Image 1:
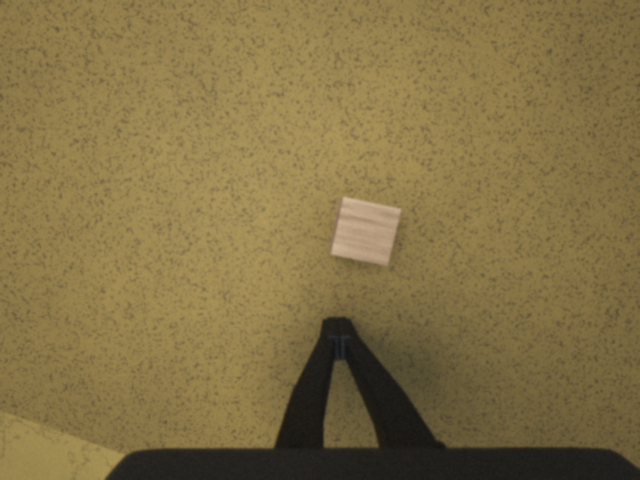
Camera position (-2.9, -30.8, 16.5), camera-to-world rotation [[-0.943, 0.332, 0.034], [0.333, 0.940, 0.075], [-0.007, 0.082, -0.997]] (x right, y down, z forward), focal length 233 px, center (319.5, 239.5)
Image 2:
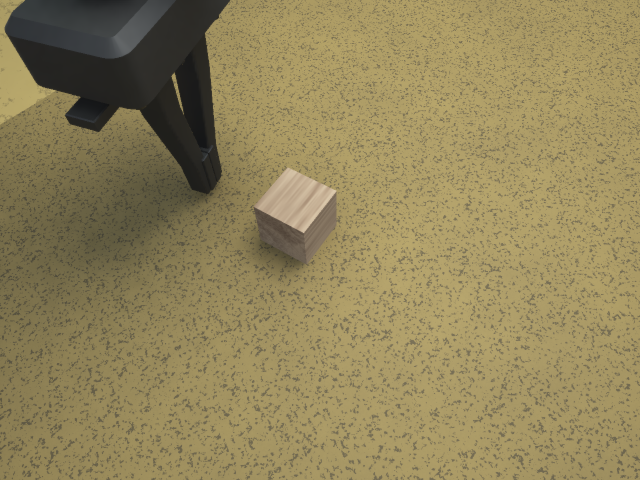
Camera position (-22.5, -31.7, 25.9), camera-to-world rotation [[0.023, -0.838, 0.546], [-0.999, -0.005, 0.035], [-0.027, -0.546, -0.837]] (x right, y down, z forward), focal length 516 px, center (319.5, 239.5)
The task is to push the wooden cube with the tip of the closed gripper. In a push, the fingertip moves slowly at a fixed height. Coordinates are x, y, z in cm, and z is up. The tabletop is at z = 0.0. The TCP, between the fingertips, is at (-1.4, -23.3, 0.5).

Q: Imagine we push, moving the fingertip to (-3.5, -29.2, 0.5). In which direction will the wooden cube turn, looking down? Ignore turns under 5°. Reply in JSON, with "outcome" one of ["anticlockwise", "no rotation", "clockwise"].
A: {"outcome": "clockwise"}

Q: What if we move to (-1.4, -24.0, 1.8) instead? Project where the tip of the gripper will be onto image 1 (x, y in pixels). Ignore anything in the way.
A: (334, 326)
